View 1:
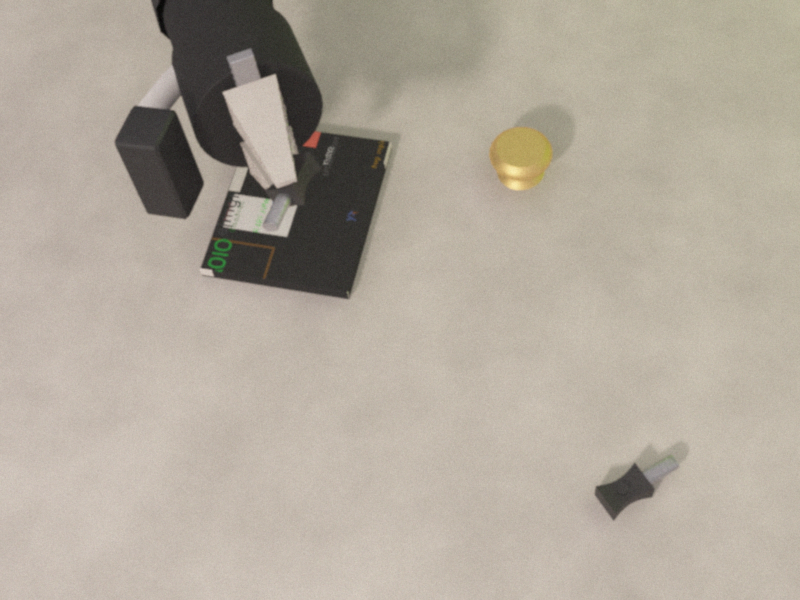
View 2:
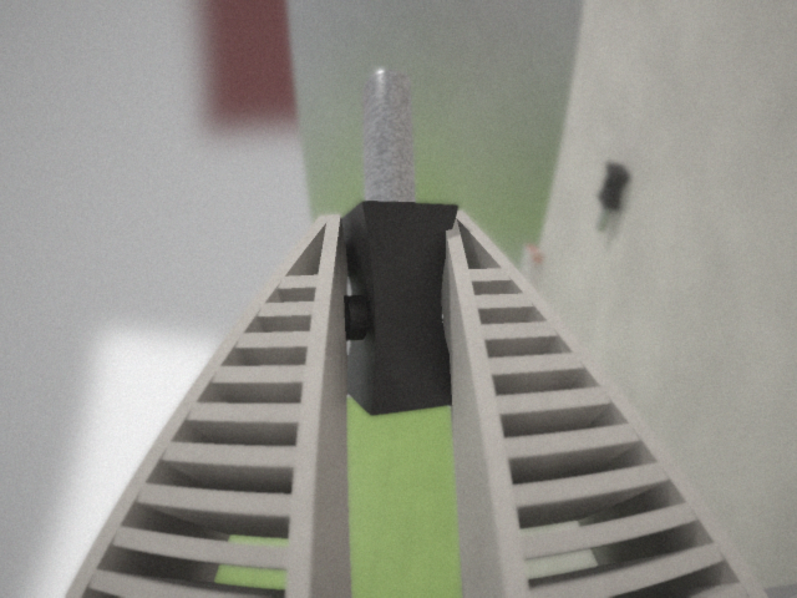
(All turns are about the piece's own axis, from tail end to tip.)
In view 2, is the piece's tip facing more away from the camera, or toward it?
away
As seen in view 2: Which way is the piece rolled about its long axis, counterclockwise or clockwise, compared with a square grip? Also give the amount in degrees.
clockwise, 18 deg
